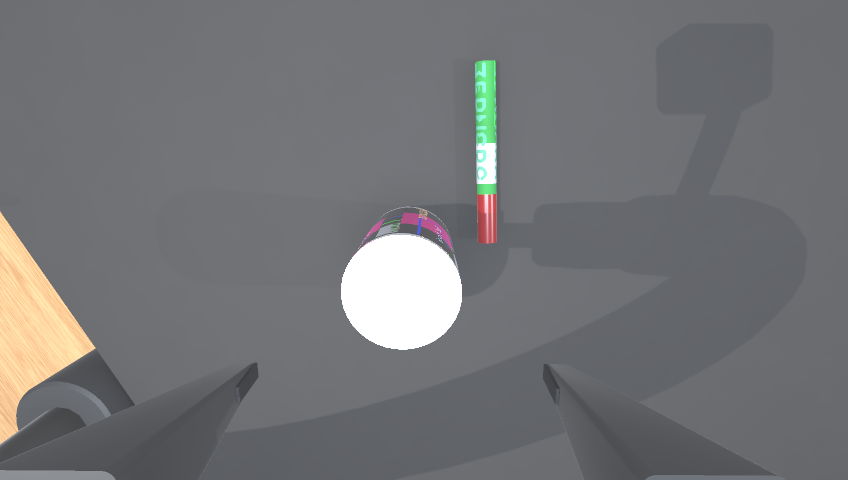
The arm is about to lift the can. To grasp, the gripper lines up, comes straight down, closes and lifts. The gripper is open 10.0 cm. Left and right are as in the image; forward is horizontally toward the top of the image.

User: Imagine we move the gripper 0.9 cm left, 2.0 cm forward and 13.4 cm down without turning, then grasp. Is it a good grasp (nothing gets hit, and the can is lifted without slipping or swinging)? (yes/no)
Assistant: no

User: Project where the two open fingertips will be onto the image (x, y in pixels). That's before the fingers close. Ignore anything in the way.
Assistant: (321, 233) and (477, 233)

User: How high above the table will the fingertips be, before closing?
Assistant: 8.8 cm

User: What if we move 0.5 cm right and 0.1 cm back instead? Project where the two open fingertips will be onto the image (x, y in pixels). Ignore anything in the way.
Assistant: (273, 373) and (558, 374)

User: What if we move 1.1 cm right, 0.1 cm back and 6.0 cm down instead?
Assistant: (327, 307) and (532, 307)
